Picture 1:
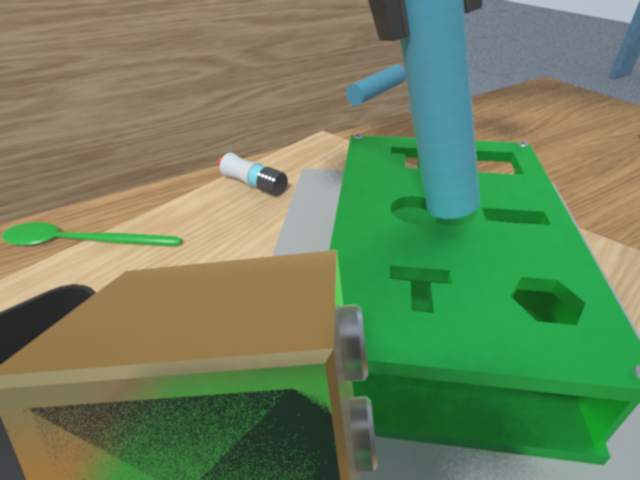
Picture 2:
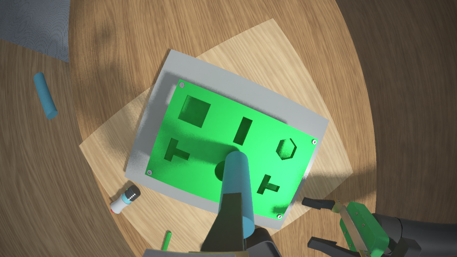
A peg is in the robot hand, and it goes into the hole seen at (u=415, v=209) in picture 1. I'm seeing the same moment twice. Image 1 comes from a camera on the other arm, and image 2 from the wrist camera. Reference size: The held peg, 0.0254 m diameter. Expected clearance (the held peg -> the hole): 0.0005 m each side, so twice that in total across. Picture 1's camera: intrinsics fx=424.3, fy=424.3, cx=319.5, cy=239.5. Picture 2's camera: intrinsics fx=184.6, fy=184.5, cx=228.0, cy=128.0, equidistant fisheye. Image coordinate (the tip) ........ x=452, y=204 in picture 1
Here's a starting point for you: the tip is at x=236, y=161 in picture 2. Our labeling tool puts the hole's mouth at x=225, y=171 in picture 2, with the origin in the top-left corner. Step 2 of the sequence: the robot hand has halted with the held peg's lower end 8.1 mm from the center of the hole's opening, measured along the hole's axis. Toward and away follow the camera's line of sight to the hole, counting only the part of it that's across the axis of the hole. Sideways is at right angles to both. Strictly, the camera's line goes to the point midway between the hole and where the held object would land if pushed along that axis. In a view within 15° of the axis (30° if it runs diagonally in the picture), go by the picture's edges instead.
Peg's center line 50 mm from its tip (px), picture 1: x=441, y=107
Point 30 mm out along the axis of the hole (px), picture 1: x=423, y=158
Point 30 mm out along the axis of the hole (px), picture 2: x=228, y=180
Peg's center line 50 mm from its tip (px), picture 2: x=236, y=187
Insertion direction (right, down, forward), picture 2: [-0.10, -0.07, 0.99]
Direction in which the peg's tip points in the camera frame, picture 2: [0.05, -0.30, 0.95]
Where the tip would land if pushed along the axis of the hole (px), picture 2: x=235, y=159
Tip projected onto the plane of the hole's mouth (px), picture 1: x=450, y=217
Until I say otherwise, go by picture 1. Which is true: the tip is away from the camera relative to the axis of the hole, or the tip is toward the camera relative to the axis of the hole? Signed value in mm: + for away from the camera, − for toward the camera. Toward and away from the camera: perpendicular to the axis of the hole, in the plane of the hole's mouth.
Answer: -2
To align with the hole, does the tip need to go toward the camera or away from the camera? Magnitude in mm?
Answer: Away, 2 mm
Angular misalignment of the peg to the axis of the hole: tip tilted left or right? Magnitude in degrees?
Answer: Right, 16°
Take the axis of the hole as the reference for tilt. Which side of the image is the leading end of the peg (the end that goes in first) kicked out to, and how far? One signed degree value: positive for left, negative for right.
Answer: -16°
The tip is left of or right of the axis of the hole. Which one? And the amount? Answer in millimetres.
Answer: Right, 18 mm
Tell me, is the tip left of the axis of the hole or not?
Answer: No
